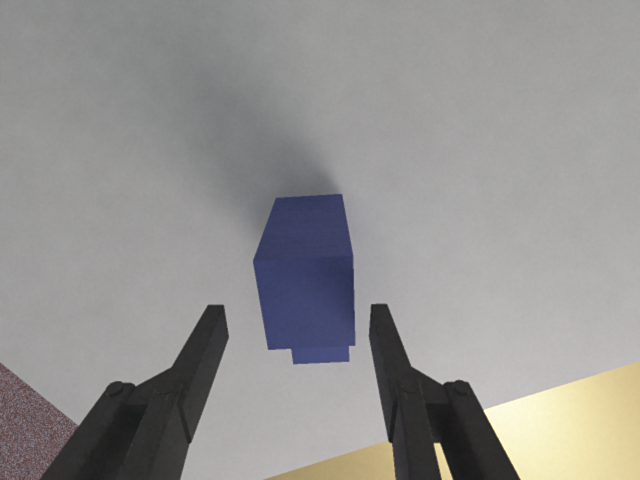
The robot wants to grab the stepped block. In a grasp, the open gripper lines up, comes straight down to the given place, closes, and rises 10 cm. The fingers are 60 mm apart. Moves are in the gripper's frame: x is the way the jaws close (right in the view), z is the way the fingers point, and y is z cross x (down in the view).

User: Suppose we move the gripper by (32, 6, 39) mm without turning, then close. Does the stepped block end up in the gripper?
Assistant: No
